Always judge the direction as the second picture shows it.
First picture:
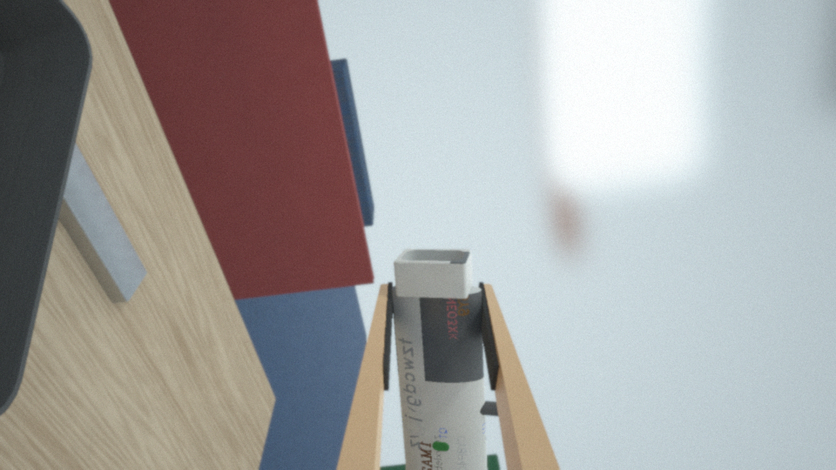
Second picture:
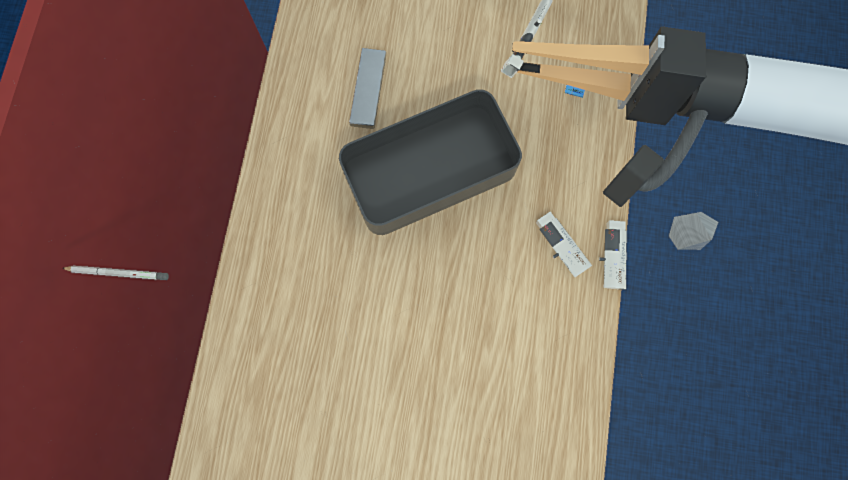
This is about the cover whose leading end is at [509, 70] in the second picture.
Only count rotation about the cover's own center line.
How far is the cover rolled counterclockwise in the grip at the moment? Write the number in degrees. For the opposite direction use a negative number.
-14
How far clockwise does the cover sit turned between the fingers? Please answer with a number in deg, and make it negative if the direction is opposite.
14
